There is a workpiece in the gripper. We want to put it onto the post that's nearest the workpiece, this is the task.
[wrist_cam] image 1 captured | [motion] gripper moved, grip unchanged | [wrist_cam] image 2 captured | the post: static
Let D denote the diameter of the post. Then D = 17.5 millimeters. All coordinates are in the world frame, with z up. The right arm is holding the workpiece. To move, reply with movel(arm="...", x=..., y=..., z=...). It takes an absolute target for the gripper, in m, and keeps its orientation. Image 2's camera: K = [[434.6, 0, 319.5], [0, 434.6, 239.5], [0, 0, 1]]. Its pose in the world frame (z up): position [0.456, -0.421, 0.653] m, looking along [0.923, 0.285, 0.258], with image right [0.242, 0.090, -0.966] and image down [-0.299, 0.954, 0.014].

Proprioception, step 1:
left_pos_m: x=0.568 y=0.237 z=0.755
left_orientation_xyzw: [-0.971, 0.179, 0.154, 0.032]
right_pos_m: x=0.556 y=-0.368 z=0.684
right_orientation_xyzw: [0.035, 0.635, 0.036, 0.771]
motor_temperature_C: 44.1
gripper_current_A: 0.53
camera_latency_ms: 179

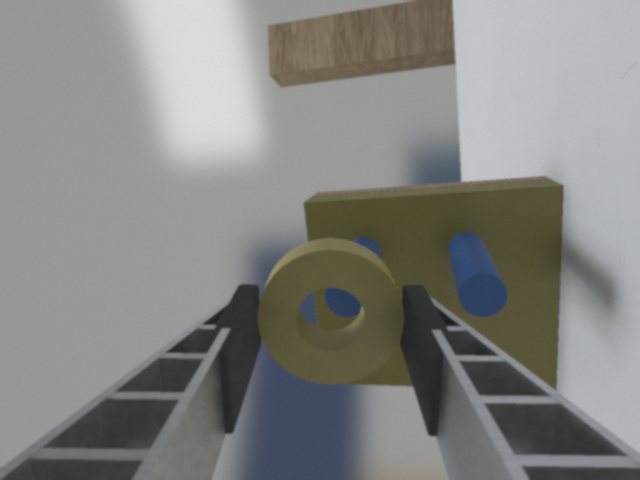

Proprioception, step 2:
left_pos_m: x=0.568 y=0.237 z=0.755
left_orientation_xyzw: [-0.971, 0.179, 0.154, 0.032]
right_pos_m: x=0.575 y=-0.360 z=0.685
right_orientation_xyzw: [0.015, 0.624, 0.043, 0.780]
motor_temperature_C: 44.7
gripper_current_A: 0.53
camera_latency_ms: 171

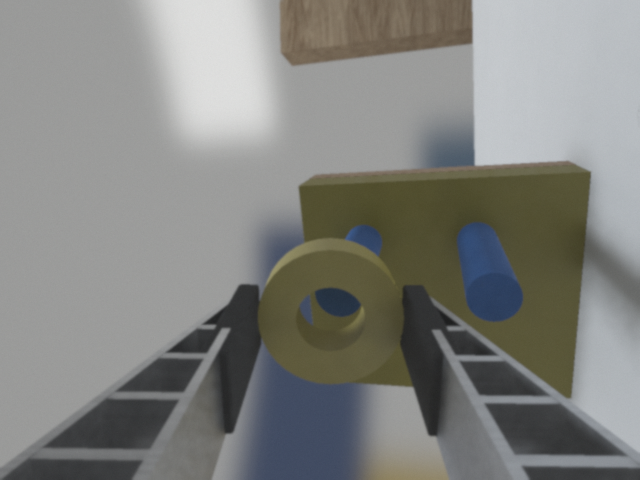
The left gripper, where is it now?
x=0.568 y=0.237 z=0.755
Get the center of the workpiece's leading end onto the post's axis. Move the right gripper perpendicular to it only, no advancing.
movel(arm="right", x=0.575, y=-0.357, z=0.685)
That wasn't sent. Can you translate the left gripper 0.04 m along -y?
movel(arm="left", x=0.568, y=0.197, z=0.755)
